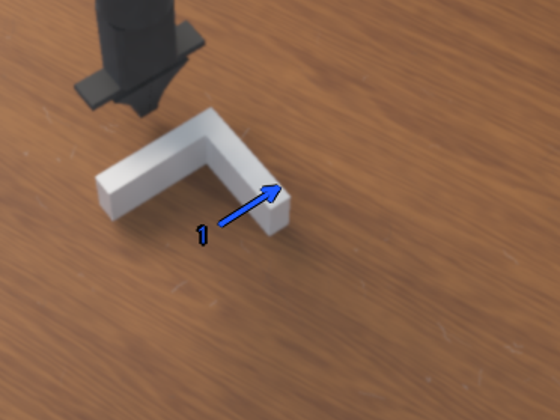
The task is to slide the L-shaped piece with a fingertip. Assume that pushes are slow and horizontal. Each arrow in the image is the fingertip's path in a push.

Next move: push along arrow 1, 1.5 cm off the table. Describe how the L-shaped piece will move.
It slides, and turns counterclockwise by about 25° (seen from above).
